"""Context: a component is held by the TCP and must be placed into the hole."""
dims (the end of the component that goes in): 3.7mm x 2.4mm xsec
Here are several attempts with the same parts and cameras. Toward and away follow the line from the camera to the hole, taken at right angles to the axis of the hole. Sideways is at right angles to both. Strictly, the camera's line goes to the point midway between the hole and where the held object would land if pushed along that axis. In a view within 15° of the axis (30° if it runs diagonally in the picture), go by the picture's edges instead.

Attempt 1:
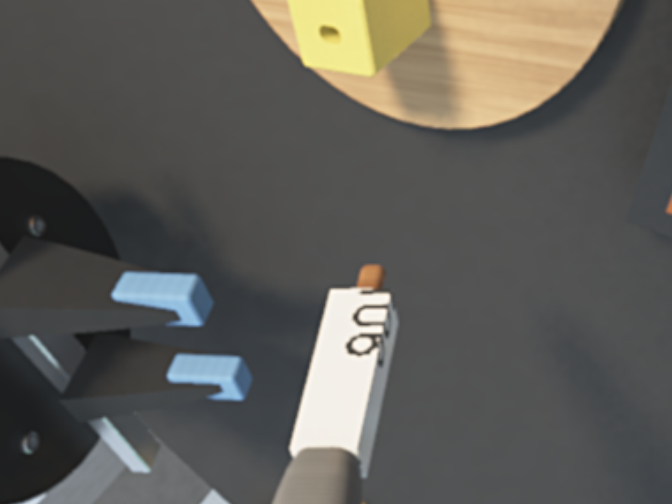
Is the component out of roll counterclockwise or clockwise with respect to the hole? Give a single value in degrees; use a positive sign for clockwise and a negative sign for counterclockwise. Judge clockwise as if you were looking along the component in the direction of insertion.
-1

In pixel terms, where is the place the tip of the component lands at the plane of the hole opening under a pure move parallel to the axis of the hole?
(434, 195)

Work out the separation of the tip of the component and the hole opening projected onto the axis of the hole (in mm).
20.9 mm

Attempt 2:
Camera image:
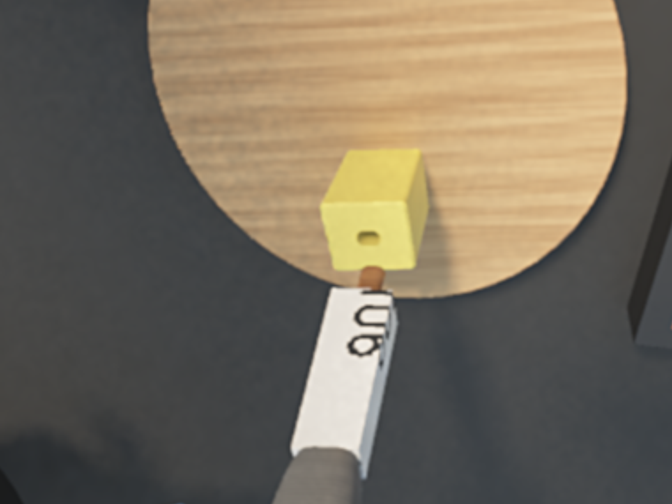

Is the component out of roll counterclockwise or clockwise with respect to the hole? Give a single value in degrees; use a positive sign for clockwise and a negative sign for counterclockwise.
+4

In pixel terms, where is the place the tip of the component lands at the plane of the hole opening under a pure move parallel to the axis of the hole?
(377, 258)

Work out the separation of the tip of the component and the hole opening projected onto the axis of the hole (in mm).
3.7 mm

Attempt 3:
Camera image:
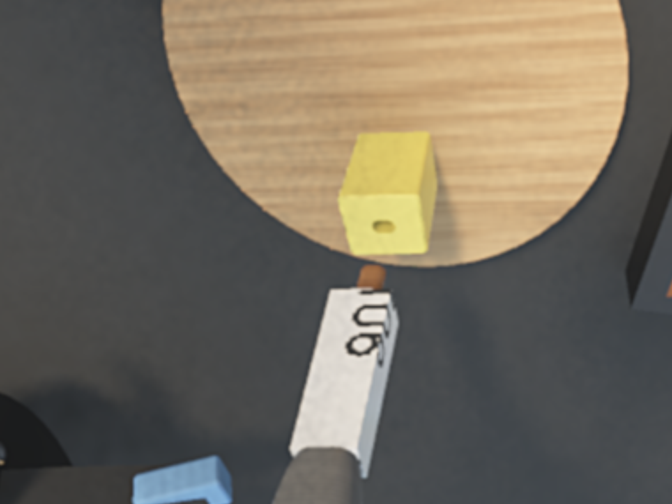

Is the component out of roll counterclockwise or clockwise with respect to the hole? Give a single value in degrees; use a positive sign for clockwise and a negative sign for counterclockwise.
0

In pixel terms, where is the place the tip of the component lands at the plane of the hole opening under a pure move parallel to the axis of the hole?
(383, 226)

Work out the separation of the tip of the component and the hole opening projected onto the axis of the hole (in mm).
11.1 mm

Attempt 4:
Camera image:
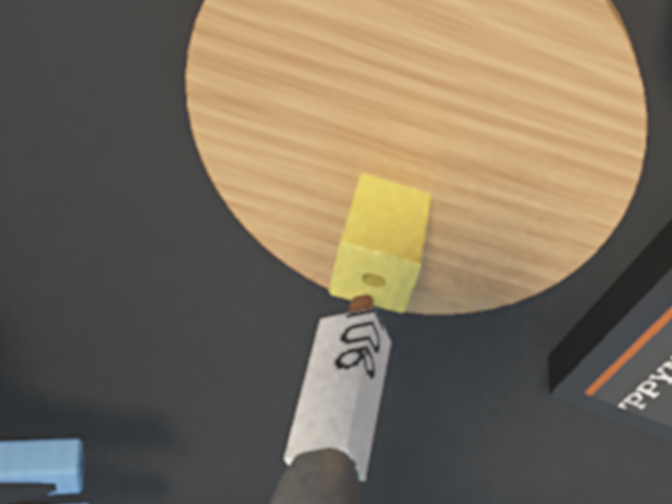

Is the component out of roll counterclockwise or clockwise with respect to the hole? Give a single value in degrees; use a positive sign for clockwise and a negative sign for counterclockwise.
-32

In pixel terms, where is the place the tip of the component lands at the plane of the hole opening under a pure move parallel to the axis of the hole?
(367, 280)

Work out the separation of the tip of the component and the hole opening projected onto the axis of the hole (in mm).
4.9 mm

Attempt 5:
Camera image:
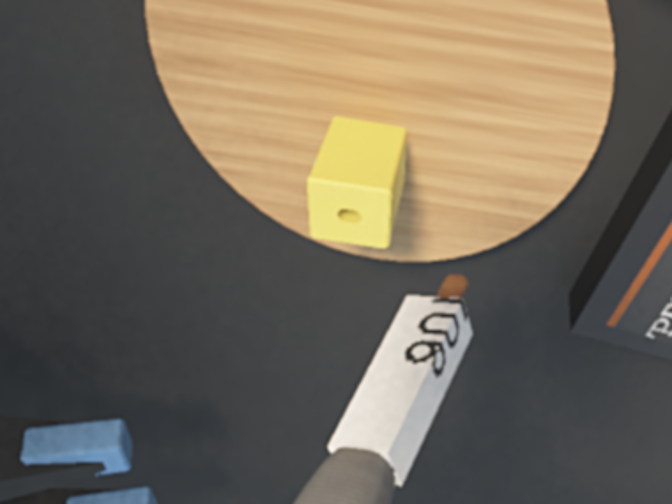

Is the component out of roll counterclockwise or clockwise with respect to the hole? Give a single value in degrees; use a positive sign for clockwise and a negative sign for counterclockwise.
-19

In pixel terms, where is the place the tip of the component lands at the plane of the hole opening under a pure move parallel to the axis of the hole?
(462, 231)

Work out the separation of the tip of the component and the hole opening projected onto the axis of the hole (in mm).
12.3 mm

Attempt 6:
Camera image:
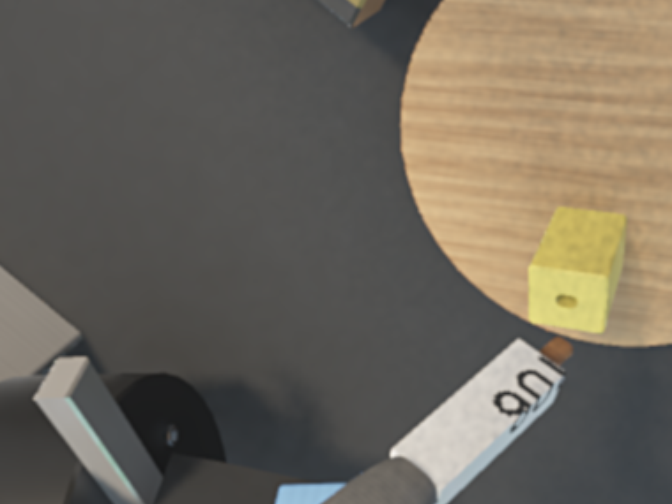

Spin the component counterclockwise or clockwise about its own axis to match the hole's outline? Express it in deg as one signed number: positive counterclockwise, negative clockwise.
+17

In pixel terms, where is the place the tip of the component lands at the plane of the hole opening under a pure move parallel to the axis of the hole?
(577, 304)

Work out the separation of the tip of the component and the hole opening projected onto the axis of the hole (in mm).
10.5 mm

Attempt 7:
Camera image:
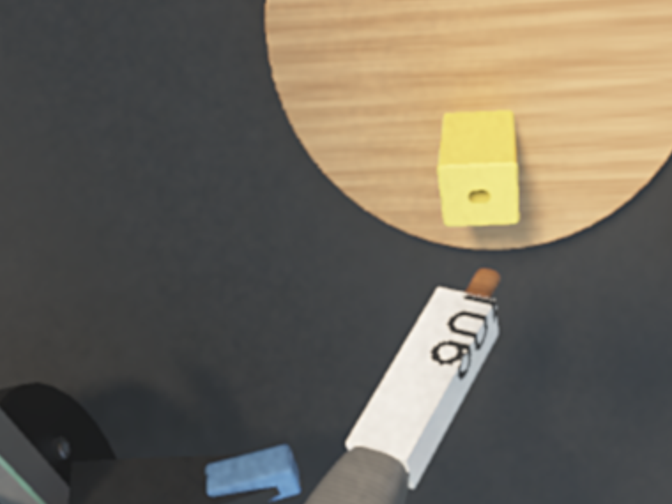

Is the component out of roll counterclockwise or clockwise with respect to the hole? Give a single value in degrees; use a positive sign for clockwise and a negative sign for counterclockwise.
0

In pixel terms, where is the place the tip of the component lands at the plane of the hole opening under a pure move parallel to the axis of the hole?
(489, 203)

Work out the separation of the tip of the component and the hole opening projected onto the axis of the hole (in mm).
20.0 mm

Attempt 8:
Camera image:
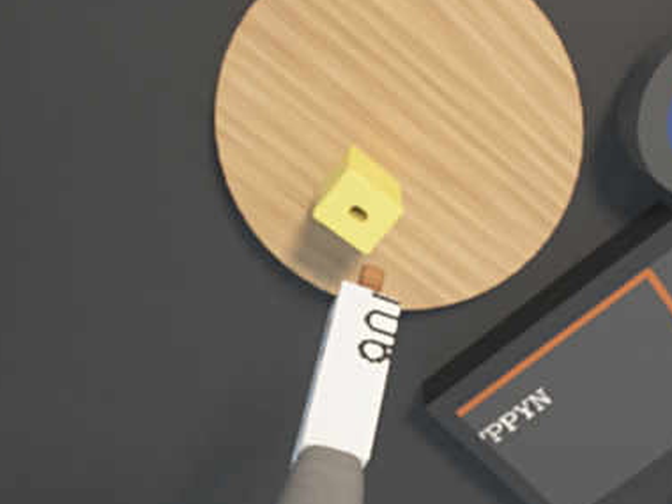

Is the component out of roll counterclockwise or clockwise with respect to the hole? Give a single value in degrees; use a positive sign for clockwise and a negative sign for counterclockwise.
-18

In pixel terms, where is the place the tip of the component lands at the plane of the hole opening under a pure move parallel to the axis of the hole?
(373, 211)

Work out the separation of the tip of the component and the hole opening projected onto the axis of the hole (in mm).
29.8 mm
